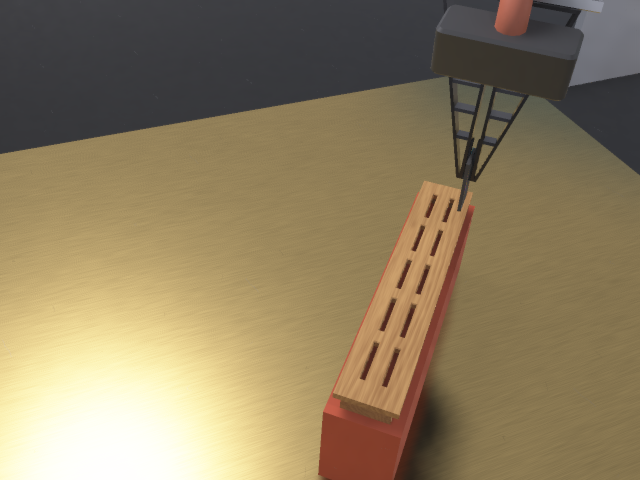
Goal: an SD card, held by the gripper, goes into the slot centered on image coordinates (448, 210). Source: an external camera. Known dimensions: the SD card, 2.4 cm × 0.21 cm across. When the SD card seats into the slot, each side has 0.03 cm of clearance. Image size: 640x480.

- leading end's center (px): [462, 202]
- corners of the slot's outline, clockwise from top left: [450, 198], [454, 199], [446, 222], [442, 221]
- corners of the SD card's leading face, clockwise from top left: [463, 193], [467, 194], [460, 212], [456, 211]
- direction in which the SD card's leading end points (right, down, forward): [-0.06, 0.83, 0.56]
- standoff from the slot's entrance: 8.4 mm
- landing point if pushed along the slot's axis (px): [459, 212]
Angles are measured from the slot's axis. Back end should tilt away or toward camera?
toward
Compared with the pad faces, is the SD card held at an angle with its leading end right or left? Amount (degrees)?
right, 2 degrees
